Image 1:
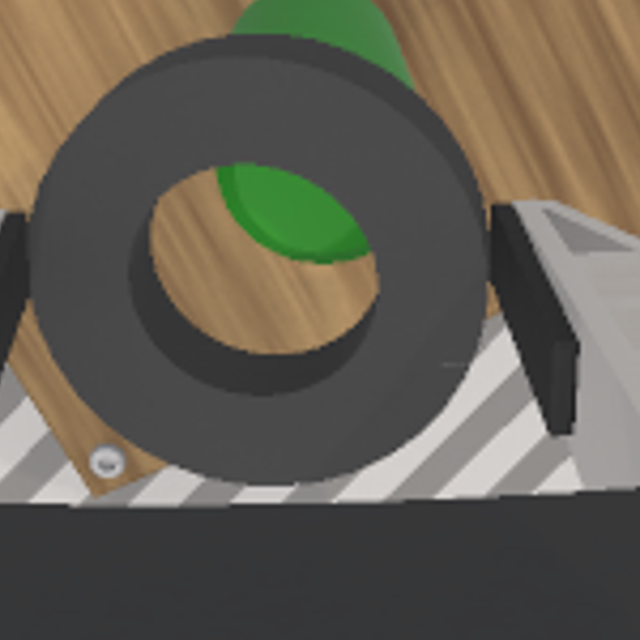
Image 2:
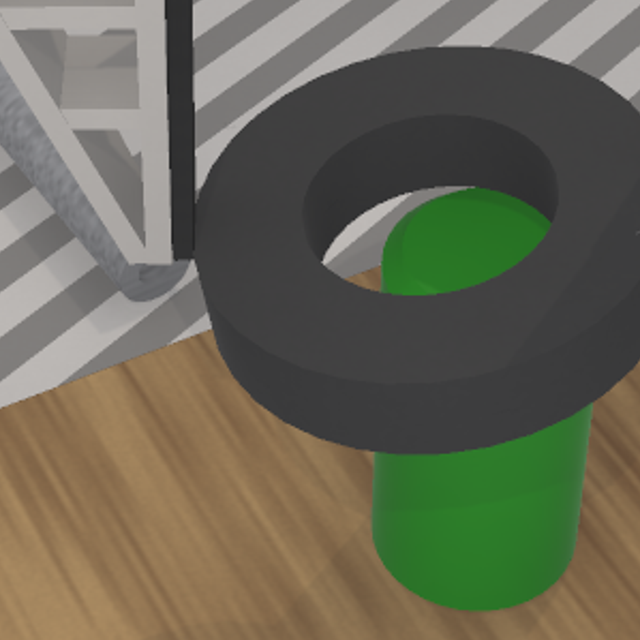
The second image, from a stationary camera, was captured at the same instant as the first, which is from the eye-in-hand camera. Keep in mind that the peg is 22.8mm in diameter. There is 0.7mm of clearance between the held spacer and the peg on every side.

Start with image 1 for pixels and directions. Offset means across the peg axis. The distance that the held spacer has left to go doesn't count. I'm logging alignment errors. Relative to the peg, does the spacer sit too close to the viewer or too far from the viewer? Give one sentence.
It sits too far from the viewer.

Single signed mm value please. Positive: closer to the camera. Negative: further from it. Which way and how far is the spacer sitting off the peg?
-7

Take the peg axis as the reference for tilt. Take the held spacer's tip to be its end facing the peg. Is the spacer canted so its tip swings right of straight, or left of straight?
Right

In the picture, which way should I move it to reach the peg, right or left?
right

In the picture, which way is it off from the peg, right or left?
left
